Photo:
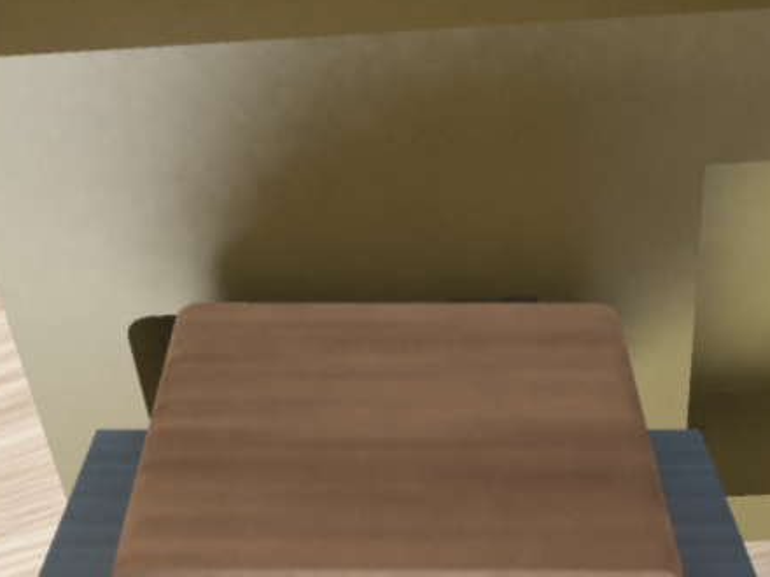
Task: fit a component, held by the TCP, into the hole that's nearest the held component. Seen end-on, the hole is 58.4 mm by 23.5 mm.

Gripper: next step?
Turn the component 4° anticlockwise, as seen from its tail end. Move the component 7.4 mm to the left and 7.4 mm away from the viewer. Then guide it straight in.
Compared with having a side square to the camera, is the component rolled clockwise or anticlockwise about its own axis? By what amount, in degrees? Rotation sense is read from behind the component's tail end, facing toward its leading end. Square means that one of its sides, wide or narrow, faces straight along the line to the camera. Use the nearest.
0°
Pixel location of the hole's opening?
[343, 366]
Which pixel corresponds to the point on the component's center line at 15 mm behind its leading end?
[397, 465]
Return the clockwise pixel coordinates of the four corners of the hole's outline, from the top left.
[122, 317], [551, 293], [553, 413], [153, 433]
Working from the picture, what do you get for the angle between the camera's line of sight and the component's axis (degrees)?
47°
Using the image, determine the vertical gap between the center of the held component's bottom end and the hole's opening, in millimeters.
6.1 mm
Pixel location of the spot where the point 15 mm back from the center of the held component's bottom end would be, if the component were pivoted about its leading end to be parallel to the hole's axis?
[398, 468]
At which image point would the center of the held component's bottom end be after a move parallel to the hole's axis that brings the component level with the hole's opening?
[398, 329]
